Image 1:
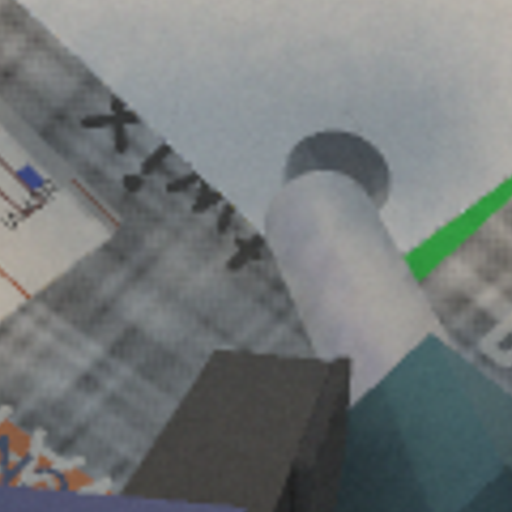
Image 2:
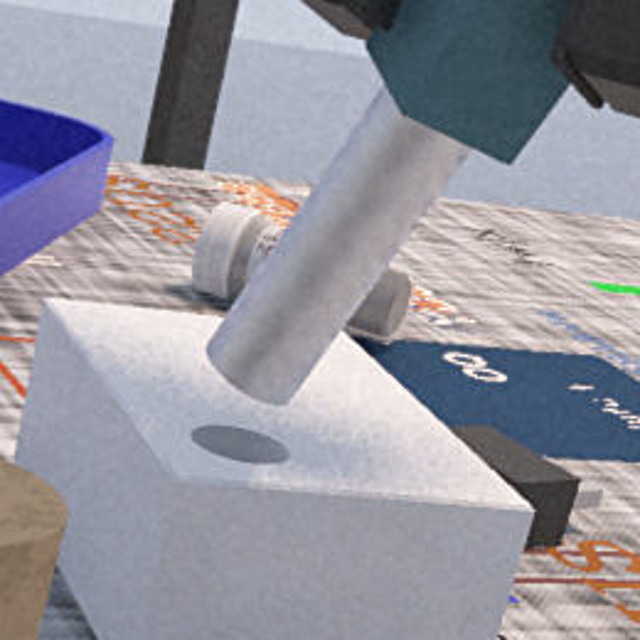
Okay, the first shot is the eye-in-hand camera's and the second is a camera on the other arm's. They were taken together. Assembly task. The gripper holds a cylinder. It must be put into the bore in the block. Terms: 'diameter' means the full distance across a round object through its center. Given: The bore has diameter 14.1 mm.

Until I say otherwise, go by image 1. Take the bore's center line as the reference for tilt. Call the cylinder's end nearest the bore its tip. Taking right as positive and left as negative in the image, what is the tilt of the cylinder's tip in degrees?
-21°

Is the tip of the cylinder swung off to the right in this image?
No.

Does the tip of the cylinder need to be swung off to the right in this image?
Yes.

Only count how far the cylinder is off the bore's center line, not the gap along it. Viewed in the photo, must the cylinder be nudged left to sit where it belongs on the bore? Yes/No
No
